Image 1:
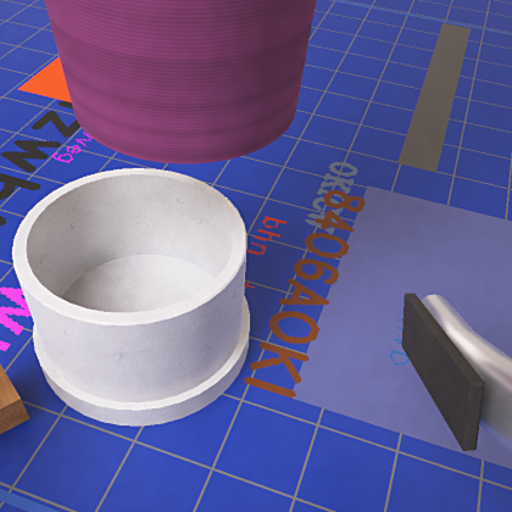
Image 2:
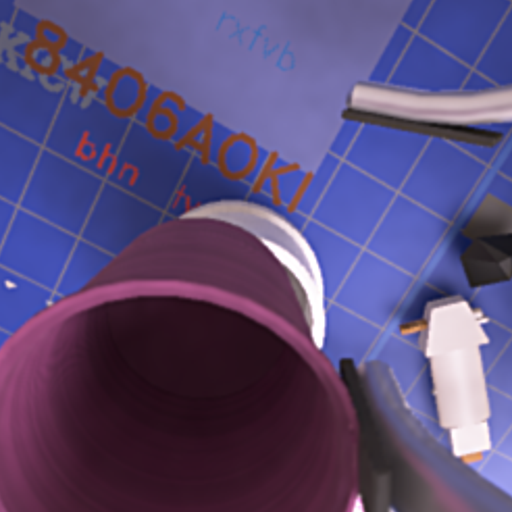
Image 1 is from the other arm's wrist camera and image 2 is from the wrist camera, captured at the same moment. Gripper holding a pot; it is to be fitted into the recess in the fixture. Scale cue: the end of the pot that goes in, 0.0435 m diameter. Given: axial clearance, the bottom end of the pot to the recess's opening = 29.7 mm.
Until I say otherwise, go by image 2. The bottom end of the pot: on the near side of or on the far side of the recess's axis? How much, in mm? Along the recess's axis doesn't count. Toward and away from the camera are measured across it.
13 mm to the near side
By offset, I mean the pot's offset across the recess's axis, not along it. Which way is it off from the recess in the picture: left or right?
Left
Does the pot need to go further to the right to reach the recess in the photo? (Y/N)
Y
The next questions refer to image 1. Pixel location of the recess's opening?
(132, 235)
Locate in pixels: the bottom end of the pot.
(186, 98)
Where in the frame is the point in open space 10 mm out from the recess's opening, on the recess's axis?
(127, 200)
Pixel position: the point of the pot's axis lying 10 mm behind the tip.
(184, 48)
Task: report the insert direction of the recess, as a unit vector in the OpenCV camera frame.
[-0.05, 0.66, 0.75]
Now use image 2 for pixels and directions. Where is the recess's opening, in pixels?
(229, 326)
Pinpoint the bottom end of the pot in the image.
(200, 313)
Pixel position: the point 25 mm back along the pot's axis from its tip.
(191, 353)
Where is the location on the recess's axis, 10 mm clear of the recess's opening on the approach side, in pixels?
(228, 339)
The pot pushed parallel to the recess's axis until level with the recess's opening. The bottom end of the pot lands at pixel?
(207, 277)
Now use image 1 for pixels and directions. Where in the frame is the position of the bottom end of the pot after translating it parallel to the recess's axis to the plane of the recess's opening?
(191, 215)
